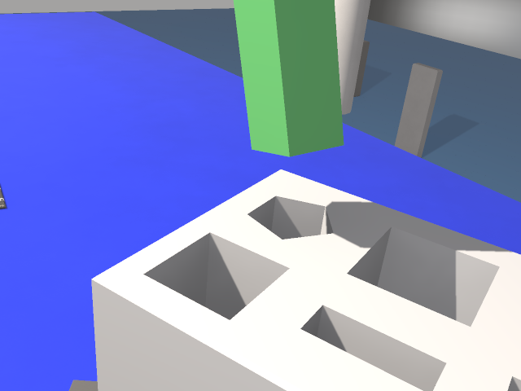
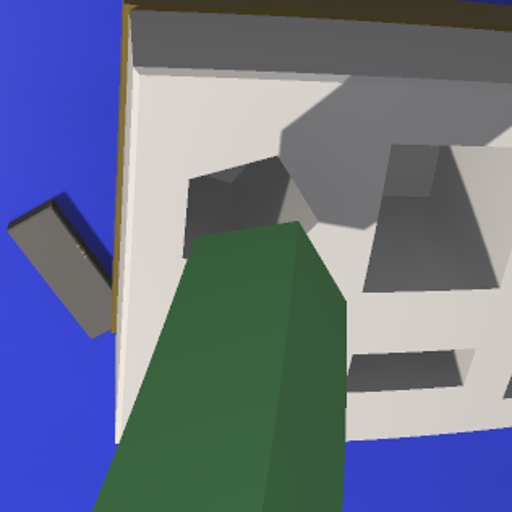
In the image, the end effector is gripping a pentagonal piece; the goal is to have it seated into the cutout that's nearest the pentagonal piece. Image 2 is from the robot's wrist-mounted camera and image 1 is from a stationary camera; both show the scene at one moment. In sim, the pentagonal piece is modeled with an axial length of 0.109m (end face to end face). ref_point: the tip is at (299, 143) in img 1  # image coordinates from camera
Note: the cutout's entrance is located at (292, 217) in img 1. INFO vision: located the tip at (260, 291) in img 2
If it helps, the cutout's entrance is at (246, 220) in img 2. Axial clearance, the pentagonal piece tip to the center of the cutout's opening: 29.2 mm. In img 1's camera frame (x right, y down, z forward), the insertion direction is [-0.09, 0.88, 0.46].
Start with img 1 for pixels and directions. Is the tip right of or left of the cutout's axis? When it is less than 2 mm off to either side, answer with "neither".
neither
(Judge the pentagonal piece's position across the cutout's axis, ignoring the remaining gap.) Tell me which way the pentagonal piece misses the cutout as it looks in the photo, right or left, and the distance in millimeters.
Left, 1.2 millimeters
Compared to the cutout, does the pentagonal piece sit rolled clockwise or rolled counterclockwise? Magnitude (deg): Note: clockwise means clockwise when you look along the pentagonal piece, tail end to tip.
1° counterclockwise
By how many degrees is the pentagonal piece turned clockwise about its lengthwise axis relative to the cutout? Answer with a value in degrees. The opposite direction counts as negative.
-1
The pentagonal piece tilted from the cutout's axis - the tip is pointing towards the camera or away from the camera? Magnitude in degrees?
7° towards
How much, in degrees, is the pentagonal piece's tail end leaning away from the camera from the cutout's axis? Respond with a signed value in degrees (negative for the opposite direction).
7
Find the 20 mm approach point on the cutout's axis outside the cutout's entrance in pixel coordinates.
(299, 168)
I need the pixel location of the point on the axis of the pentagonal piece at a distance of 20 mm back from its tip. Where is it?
(294, 86)
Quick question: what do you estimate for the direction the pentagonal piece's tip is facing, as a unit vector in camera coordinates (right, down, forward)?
[0.11, 0.94, 0.32]
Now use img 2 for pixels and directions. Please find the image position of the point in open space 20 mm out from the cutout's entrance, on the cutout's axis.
(260, 267)
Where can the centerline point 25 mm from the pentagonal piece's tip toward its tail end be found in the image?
(246, 369)
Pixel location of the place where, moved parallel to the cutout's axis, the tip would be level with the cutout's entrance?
(240, 219)
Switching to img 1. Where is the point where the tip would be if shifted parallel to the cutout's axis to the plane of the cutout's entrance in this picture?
(289, 215)
